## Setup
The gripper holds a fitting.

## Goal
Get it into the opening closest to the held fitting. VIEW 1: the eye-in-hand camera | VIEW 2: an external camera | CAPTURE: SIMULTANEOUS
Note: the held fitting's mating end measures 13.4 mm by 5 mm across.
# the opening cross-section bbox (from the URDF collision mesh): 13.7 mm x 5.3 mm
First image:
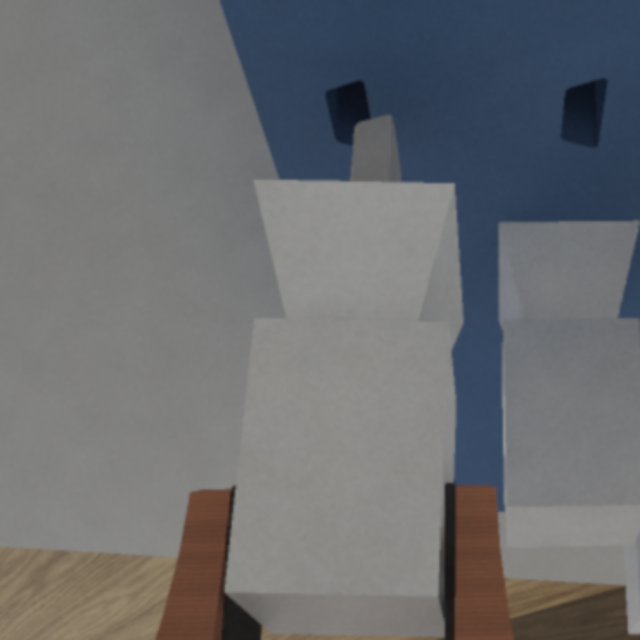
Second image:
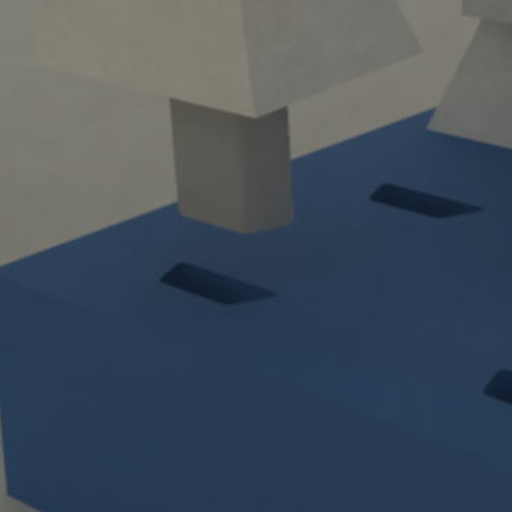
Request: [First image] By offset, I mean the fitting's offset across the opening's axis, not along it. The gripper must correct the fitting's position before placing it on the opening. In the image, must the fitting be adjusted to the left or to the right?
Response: To the left
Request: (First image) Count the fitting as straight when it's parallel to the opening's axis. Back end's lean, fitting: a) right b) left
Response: b
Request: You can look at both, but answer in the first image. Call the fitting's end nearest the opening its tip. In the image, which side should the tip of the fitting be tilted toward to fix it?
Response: Left
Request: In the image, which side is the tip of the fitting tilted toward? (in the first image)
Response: Right
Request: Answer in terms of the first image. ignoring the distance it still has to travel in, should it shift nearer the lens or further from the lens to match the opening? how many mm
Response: further from the lens, 1.8 mm
